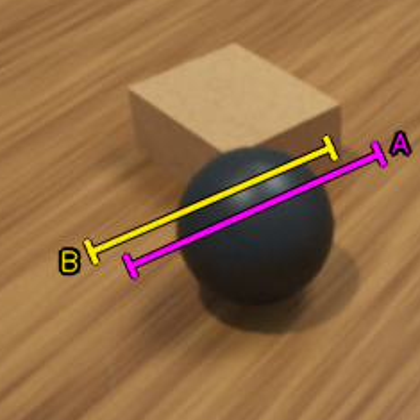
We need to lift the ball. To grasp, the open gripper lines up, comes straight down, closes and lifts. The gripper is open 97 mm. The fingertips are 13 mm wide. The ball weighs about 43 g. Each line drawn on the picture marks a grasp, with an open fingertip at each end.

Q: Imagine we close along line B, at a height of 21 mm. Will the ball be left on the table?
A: Yes.
